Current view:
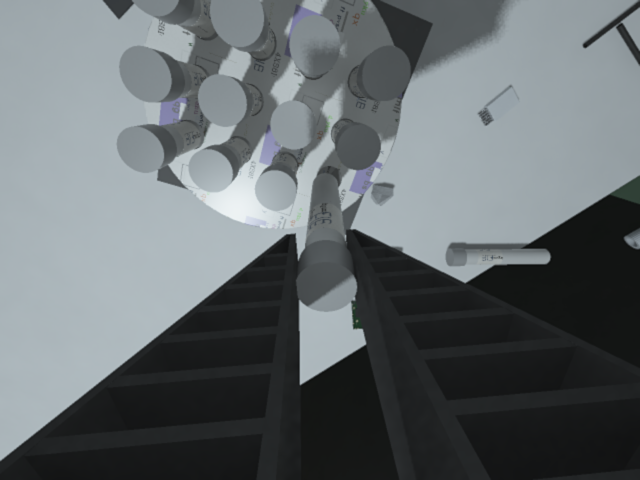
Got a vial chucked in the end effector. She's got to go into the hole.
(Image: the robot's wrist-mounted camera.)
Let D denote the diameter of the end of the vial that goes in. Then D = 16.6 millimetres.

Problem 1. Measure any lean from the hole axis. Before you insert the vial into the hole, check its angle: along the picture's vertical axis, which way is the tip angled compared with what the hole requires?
Up
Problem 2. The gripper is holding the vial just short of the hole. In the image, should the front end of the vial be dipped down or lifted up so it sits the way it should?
down
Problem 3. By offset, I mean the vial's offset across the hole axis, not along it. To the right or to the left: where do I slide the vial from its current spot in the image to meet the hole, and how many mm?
To the right, 3.1 mm
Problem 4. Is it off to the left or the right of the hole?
left
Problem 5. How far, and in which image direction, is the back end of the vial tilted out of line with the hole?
3° to the left
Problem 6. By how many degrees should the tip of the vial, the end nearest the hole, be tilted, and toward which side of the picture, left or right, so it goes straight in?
3° to the left
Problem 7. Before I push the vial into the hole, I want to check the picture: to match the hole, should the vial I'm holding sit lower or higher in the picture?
higher
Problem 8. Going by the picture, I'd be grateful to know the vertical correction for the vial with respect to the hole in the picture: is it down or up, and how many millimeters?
Up, 1.4 mm
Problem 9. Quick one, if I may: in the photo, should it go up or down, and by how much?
Up, 1.4 mm
